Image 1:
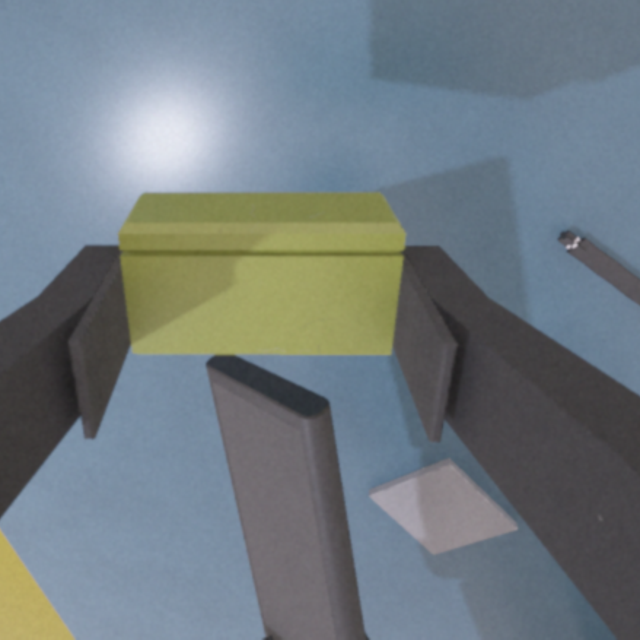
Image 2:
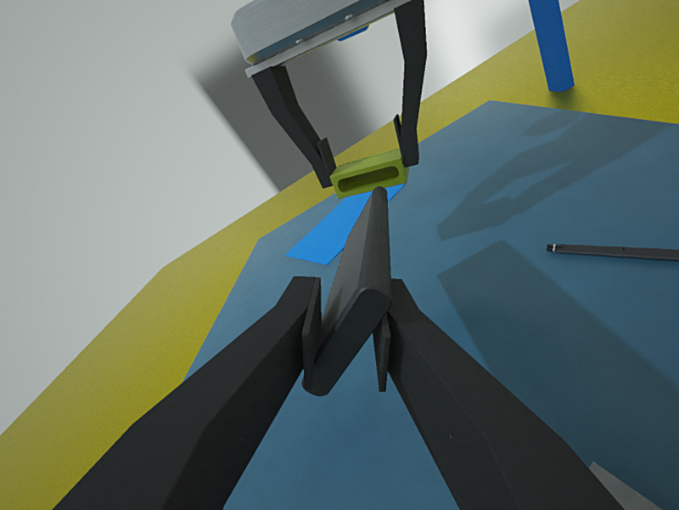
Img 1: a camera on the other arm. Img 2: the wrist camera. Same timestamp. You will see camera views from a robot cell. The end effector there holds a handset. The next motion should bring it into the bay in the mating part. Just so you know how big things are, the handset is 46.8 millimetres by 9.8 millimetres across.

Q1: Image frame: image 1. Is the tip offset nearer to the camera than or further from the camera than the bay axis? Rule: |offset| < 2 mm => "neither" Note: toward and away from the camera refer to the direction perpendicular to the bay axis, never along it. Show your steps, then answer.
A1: Image 1: tip at [261, 380], bay at [260, 328]
Image 2: tip at [366, 216], bay at [367, 180]
Let g be the gap along the axis, d the offset away from image 1's camera, and s the offset to the right in image 1
s ≈ 0.1 mm
In image 1 it looks 14.4 mm out along the axis: 0.8 g - 0.6 d = 14.4
In image 2 it looks 22.7 mm out along the axis: 0.39 g + 0.69 d - 0.61 s = 22.7
Solving: g = 30.0 mm, d = 16.0 mm
Final answer: further
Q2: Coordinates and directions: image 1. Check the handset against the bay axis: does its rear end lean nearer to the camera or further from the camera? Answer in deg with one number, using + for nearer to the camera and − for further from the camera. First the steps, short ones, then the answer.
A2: Tip at [261, 380]
50 mm back along its center line: [287, 518]
If it were straight, that would be at [261, 500]
The difference has a component of 20.9 px nearer to the camera
At about 2.97 px/mm, that's 20.9 / 2.97 = 7.0 mm
Its rear end leans asin(7.0 / 50) = 8° that way, so its tip points further from the camera
Final answer: 8
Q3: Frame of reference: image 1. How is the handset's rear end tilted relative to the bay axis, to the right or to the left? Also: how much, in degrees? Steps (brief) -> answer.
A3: Tip at [261, 380]
50 mm back along its center line: [287, 518]
If it were straight, that would be at [261, 500]
The difference has a component of 25.8 px to the right
At about 3.13 px/mm, that's 25.8 / 3.13 = 8.2 mm
Its rear end leans asin(8.2 / 50) = 9° that way, so its tip points to the left
Final answer: 9° right
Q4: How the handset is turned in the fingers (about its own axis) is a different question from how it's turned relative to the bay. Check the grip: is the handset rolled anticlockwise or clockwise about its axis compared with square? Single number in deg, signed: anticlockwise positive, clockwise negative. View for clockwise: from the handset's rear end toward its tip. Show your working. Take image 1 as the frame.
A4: Across its tip, its midline runs from [250, 387] to [272, 372]
Square in the fingers, that would run from [247, 384] to [275, 375]
So it's rolled about 26° clockwise
Final answer: -26
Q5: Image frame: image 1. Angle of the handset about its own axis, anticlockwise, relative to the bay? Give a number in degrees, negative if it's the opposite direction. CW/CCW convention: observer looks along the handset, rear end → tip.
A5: 46
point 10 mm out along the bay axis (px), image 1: [261, 362]
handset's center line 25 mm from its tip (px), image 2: [364, 228]
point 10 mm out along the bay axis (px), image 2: [364, 184]
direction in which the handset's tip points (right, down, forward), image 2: [0.14, -0.41, 0.90]
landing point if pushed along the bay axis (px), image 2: [373, 199]
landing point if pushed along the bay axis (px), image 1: [261, 290]
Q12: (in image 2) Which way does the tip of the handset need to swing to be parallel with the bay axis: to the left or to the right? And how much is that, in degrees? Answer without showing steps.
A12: 2° right
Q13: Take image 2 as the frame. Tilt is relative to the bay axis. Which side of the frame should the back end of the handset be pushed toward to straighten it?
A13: Left
